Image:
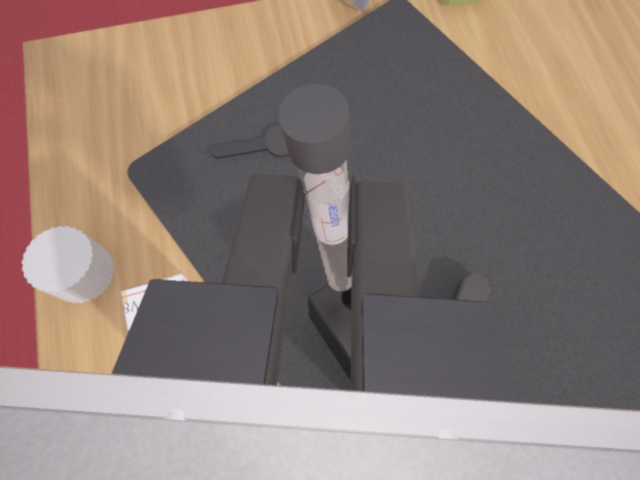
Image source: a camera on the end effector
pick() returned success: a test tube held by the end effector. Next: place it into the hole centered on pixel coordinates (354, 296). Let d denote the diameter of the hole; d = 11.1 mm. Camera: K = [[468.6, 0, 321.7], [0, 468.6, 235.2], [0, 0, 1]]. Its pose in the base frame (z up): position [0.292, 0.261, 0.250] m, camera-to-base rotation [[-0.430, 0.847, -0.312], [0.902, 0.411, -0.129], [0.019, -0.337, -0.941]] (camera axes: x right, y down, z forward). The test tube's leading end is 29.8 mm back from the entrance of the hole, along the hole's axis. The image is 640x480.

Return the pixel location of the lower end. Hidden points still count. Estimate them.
(341, 278)
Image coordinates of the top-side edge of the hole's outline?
(354, 283)
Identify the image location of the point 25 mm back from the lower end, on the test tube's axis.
(337, 256)
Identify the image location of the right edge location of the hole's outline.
(367, 296)
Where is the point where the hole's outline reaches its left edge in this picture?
(341, 296)
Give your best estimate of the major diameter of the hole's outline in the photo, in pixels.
26 px
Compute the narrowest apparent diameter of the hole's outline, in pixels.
25 px
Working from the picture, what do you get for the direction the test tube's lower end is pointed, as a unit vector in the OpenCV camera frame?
[0.08, 0.37, 0.93]
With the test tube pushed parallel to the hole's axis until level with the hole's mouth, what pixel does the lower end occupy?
(337, 296)
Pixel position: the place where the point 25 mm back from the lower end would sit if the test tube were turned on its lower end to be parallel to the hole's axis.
(345, 258)
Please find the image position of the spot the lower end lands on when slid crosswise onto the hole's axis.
(361, 278)
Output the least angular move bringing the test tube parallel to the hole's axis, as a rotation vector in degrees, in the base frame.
[-6, -1, 0]
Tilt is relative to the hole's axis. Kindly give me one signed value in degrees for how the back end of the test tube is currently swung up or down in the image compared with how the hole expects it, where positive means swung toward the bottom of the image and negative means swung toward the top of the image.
-2°
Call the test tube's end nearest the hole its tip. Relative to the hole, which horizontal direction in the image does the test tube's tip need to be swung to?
Left
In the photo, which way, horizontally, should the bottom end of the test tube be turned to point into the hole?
Left
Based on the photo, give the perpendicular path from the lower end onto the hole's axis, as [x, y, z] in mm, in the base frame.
[-3.2, 6.8, 0.0]
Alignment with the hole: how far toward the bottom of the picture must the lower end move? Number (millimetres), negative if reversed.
0.1
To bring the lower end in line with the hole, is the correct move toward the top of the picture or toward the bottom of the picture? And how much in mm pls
down, 0.1 mm
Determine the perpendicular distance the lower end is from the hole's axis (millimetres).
7.5 mm
